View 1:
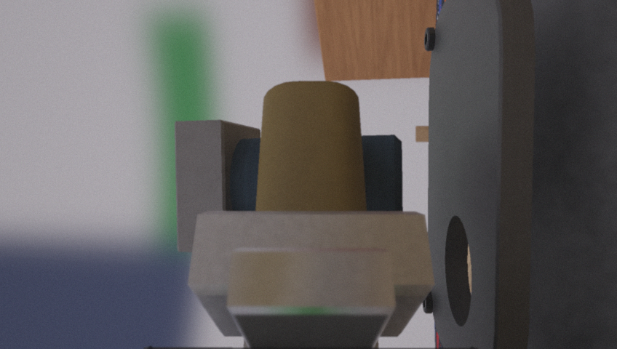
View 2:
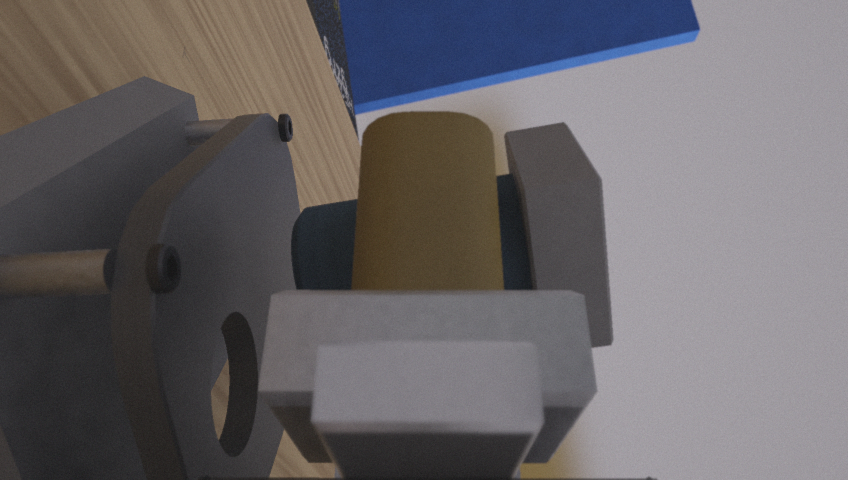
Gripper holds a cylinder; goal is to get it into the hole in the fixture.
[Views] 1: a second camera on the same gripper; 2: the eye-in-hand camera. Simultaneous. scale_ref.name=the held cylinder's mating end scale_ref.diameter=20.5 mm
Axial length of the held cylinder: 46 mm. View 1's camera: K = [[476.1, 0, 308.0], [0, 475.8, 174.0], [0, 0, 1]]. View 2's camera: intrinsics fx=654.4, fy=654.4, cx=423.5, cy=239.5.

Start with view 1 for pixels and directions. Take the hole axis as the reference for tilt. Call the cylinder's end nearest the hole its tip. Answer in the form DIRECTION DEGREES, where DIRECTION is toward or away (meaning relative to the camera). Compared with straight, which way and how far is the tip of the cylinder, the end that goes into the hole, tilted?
toward 7
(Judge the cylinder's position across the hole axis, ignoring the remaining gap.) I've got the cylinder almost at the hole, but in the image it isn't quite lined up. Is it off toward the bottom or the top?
top
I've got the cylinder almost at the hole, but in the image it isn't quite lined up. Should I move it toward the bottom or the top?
bottom
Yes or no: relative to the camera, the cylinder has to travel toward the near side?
Yes
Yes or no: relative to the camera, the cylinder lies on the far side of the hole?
Yes
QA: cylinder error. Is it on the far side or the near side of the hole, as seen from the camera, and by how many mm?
Far side, 7 mm
